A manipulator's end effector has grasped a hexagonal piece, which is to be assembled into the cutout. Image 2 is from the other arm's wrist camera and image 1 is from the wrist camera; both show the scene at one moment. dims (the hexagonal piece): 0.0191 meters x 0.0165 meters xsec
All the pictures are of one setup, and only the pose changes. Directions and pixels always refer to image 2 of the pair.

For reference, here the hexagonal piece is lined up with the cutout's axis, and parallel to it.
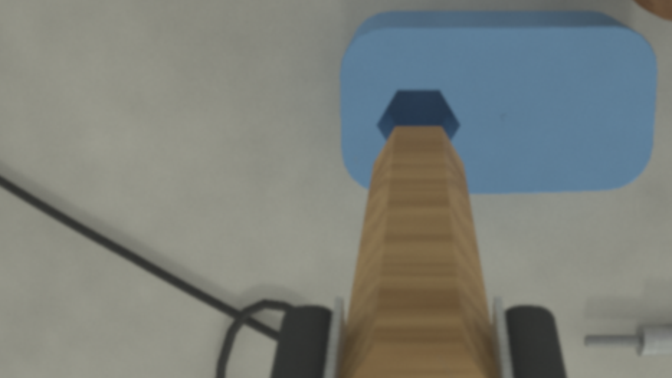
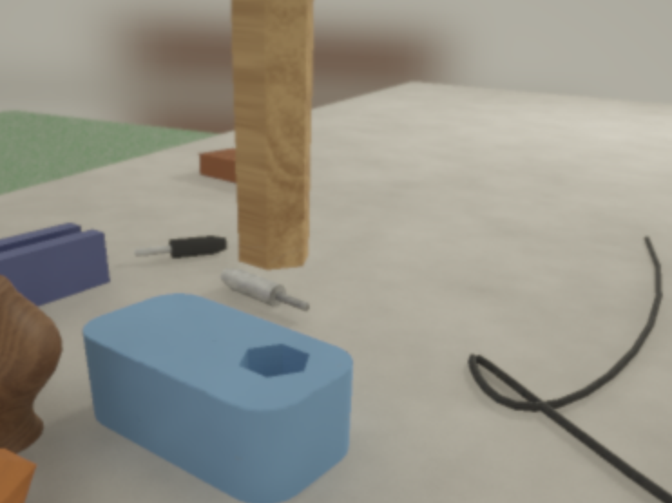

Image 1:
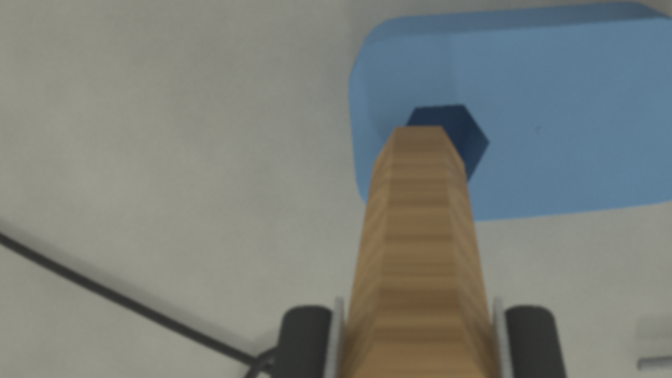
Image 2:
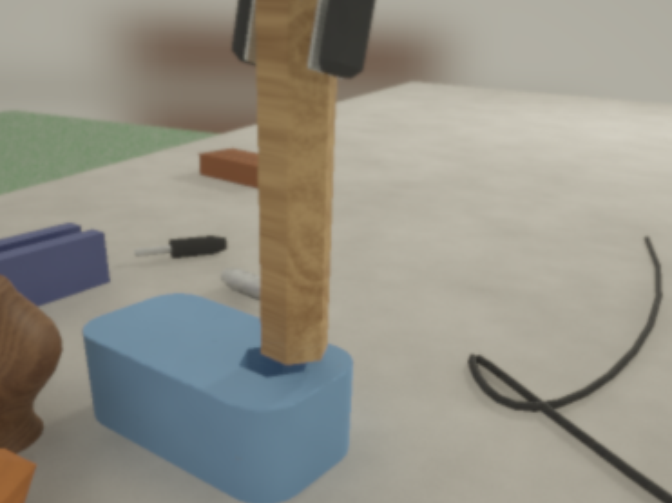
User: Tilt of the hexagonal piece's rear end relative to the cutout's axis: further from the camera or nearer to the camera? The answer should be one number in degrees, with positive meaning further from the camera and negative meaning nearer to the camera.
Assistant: 0
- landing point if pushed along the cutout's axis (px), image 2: [294, 362]
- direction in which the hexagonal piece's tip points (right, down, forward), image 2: [-0.05, 0.89, 0.45]

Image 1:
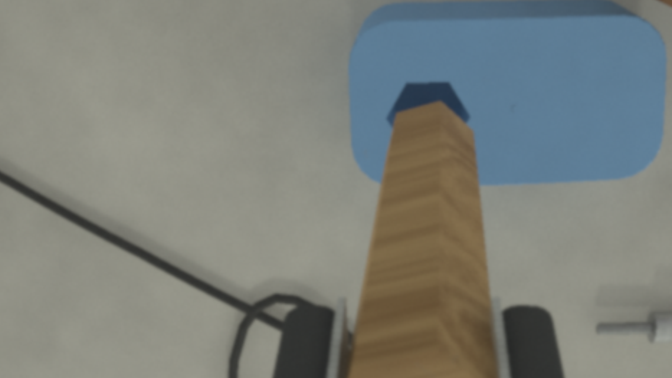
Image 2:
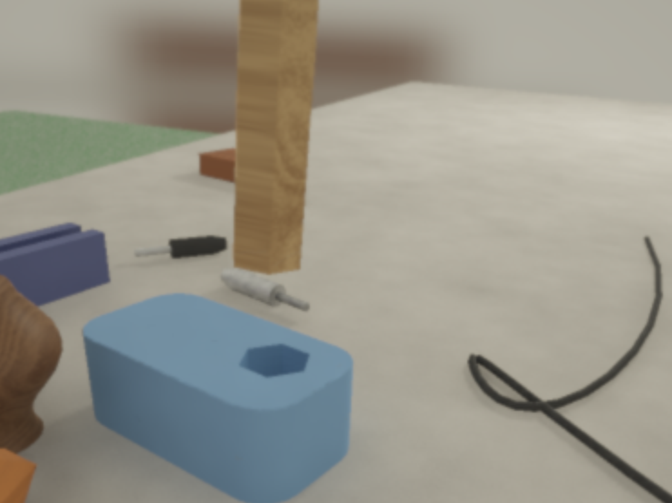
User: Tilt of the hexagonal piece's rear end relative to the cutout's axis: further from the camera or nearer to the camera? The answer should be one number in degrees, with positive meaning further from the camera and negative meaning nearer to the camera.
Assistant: 1
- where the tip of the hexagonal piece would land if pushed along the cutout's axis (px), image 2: [267, 363]
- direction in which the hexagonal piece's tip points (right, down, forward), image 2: [-0.10, 0.90, 0.43]
